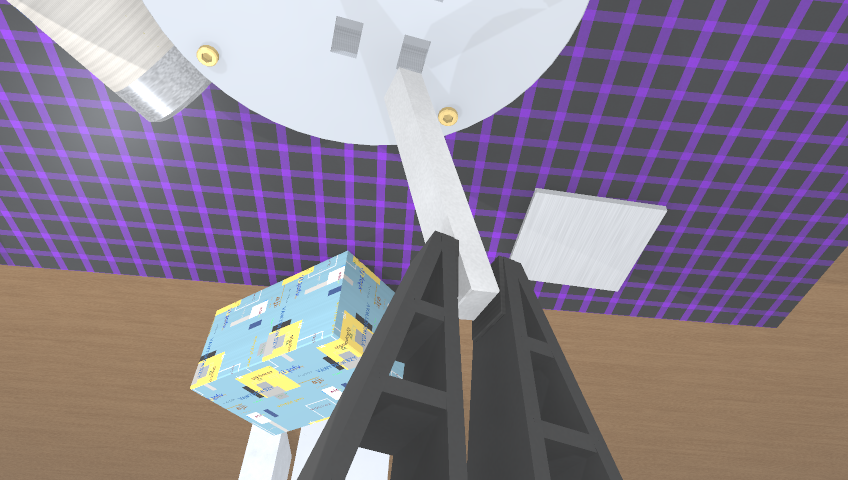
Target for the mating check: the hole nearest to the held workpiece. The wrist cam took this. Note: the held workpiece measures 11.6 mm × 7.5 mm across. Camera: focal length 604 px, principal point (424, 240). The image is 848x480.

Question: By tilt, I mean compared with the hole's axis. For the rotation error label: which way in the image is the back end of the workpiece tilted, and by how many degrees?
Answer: Right, 15°
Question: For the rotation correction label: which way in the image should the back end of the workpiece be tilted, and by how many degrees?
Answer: Left, 15°
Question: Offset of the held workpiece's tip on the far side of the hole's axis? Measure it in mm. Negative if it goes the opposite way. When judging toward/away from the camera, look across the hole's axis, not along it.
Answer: 5
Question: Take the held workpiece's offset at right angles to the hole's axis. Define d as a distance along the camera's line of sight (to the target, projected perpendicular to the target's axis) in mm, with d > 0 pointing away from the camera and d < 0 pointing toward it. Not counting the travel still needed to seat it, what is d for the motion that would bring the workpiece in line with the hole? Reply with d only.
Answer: -5
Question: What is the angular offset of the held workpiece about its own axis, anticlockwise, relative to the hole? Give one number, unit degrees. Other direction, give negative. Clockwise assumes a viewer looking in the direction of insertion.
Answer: -11
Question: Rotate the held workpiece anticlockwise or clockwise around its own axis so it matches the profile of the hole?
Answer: anticlockwise
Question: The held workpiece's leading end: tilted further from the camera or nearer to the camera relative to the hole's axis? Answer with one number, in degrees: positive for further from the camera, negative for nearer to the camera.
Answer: -2
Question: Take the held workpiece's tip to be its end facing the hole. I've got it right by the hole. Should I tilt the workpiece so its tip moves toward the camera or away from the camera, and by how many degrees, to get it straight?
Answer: Tip away from the camera, 2°
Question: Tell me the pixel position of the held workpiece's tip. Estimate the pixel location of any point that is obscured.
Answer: (402, 85)
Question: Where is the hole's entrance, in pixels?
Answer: (413, 55)
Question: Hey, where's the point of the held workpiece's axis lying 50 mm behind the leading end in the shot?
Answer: (439, 202)
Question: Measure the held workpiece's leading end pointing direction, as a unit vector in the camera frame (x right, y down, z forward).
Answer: [-0.22, -0.76, 0.62]
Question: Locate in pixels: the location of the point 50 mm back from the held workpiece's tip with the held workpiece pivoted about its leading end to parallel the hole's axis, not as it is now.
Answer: (388, 195)
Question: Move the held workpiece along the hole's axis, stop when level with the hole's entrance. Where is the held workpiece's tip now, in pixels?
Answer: (404, 68)
